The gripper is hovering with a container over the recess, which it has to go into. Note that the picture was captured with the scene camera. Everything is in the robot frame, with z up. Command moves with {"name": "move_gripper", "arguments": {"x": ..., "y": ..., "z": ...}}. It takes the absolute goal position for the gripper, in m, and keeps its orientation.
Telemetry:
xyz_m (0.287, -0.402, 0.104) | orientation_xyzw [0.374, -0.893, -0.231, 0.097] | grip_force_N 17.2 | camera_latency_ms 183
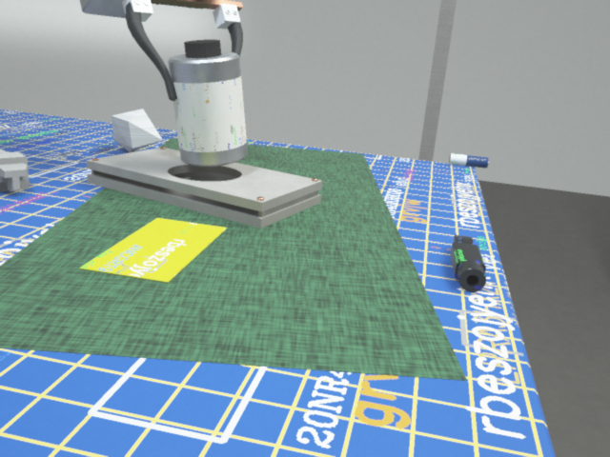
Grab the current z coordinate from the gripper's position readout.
0.104 m
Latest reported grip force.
17.2 N
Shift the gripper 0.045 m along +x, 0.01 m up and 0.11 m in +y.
{"name": "move_gripper", "arguments": {"x": 0.332, "y": -0.292, "z": 0.114}}
